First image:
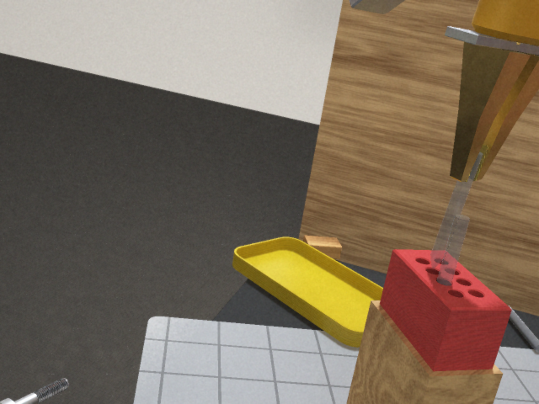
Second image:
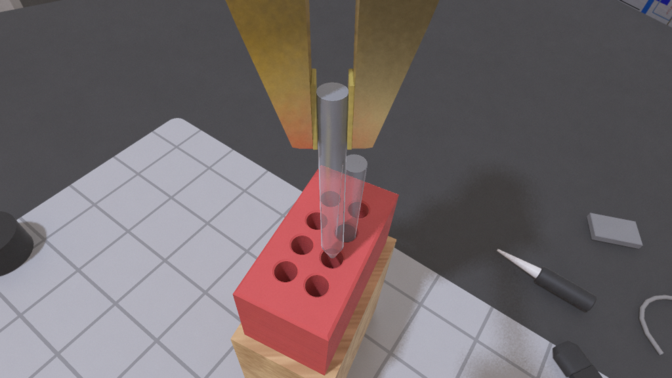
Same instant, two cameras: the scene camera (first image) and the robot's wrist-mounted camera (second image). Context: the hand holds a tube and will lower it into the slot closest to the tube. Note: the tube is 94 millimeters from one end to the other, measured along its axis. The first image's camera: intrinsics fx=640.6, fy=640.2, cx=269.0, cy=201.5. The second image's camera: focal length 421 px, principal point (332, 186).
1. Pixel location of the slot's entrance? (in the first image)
(433, 270)
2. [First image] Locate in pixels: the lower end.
(433, 267)
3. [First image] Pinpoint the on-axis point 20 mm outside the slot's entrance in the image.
(439, 247)
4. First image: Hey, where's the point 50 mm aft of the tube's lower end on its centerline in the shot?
(454, 208)
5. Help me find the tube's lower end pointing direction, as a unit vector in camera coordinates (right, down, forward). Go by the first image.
[-0.23, 0.91, 0.36]
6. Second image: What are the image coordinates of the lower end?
(332, 256)
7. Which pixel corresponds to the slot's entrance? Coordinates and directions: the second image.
(332, 257)
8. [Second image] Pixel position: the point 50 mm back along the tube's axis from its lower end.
(332, 185)
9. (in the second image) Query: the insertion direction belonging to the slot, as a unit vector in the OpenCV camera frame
[-0.05, 0.64, 0.76]
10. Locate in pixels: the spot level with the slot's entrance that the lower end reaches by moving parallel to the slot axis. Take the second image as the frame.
(332, 258)
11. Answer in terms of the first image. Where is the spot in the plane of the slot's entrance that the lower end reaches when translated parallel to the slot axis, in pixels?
(432, 270)
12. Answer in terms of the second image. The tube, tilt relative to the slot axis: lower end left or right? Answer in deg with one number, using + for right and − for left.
+3.1
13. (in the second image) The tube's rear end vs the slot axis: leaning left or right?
Left
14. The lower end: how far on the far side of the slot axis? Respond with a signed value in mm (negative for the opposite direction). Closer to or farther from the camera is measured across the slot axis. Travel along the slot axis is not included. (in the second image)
-0.8
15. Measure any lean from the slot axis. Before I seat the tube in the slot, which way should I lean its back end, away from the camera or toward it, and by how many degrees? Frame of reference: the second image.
Toward the camera, by 3.2 degrees.
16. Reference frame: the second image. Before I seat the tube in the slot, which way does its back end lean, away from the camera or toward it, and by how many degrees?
Away from the camera, by 3.2 degrees.
